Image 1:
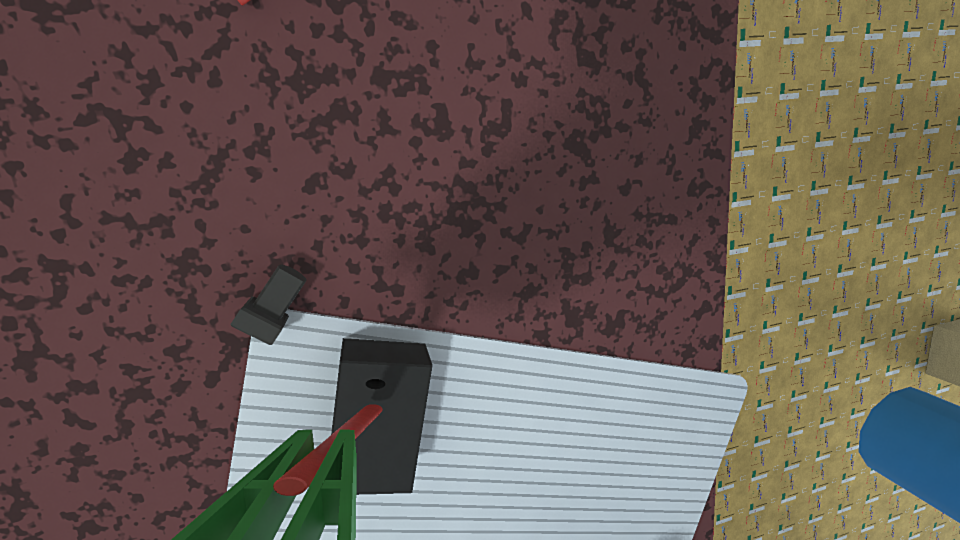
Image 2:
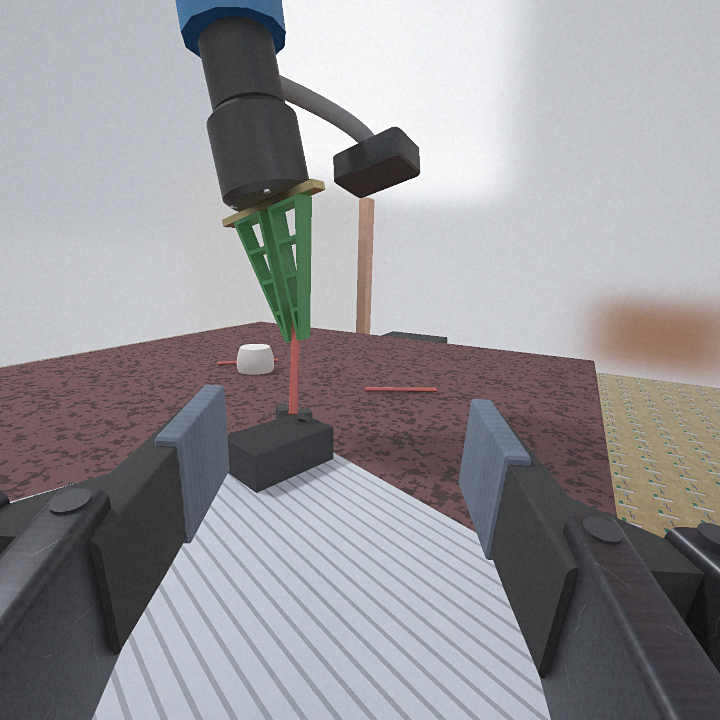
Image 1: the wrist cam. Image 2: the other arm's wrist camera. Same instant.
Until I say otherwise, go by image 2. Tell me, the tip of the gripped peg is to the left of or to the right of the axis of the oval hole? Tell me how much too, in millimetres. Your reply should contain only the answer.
6.4 mm left
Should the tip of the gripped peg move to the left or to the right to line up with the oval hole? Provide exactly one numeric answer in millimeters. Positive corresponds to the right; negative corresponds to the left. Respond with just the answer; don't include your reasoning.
6.4
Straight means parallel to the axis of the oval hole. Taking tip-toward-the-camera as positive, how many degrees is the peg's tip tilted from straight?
23 degrees
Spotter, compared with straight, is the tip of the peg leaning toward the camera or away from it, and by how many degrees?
Toward the camera, 23°
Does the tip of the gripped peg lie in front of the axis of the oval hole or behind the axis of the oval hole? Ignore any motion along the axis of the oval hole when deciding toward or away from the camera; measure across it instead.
In front
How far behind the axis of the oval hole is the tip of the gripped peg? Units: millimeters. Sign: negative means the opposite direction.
-4.8
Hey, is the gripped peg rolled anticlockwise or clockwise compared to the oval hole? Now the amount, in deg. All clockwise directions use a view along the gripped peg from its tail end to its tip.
8° anticlockwise
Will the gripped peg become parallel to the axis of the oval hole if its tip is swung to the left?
No
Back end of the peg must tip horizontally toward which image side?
Left
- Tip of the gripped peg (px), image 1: [373, 409]
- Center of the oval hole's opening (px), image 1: [375, 384]
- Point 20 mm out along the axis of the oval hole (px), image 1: [376, 408]
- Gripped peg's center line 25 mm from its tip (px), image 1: [356, 425]
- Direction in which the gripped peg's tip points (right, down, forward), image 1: [0.00, 0.09, 1.00]
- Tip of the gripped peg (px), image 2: [293, 414]
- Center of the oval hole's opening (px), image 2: [302, 420]
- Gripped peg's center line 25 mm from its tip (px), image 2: [294, 379]
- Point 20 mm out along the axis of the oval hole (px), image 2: [301, 395]
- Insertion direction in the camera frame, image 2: [-0.02, 0.97, 0.24]
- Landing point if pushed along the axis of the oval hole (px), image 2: [293, 423]
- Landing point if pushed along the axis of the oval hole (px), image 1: [372, 400]
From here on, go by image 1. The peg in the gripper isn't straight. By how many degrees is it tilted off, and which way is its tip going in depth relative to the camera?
19°, tip away from the camera
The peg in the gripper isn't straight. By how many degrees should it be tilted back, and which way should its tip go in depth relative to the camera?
19°, tip toward the camera
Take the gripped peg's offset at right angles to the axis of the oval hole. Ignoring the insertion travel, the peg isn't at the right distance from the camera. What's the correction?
Bring it closer to the camera.
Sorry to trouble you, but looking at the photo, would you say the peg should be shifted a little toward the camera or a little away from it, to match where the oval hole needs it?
toward
